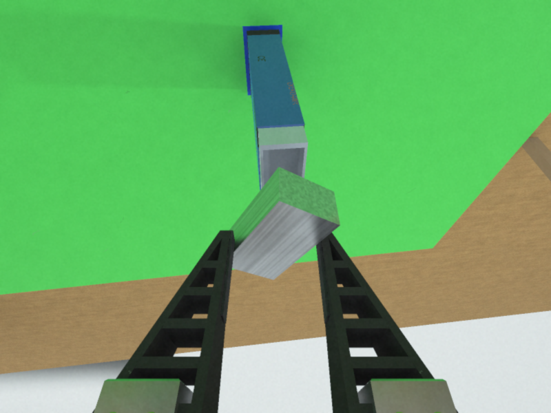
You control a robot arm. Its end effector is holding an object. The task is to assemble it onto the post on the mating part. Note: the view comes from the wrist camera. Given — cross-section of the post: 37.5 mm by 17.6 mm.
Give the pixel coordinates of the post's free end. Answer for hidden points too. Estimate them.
[282, 180]
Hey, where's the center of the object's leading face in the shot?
[275, 213]
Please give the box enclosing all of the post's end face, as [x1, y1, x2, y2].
[259, 142, 308, 211]
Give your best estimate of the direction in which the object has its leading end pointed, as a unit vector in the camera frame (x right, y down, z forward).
[0.00, -0.75, 0.67]
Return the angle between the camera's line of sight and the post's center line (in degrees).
46
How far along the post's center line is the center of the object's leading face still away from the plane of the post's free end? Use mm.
13.2 mm
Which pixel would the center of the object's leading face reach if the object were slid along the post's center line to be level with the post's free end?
[272, 189]
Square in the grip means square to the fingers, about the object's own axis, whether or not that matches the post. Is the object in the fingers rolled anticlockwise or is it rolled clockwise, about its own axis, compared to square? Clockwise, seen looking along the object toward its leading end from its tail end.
Clockwise
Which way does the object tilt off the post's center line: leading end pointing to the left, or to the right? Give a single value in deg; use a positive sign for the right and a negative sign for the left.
6
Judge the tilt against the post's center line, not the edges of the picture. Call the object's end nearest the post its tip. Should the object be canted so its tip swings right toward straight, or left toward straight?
Left
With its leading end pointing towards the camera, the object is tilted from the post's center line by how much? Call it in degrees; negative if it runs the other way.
-2
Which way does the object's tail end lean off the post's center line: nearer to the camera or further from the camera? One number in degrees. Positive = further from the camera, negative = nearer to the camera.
-2
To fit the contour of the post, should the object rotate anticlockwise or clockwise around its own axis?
Anticlockwise
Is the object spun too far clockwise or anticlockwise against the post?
clockwise
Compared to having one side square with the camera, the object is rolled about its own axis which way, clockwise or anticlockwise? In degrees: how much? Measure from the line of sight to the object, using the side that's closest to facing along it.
31° clockwise
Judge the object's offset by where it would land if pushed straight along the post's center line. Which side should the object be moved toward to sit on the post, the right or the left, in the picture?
right
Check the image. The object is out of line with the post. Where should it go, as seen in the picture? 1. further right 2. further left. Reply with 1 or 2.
1
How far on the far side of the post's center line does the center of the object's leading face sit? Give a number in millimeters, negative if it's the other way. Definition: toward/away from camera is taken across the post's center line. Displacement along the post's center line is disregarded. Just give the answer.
4.2
